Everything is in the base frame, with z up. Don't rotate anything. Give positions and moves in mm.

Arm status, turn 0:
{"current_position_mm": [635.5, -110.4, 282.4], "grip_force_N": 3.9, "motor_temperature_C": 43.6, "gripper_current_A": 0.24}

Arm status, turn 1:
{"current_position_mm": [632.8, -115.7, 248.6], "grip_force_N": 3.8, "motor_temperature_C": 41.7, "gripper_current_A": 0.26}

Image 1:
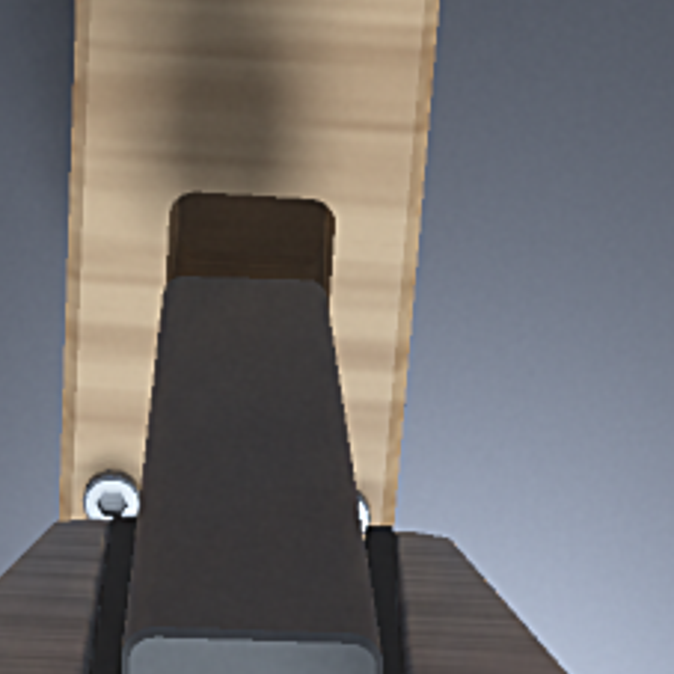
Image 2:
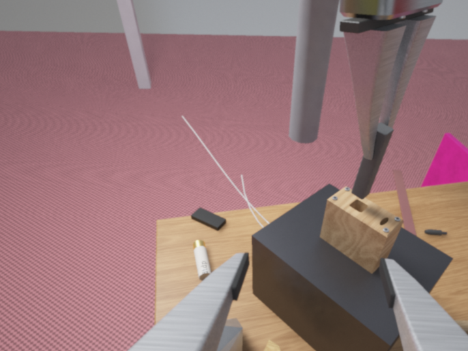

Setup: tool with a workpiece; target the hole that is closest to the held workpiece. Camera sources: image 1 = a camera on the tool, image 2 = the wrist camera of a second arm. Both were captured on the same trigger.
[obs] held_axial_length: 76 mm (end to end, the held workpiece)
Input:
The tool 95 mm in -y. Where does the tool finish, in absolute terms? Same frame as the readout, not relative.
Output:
[632.8, -210.7, 248.6]
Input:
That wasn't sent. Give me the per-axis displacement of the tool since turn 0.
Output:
[-2.7, -5.3, -33.8]
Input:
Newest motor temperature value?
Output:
41.7 C
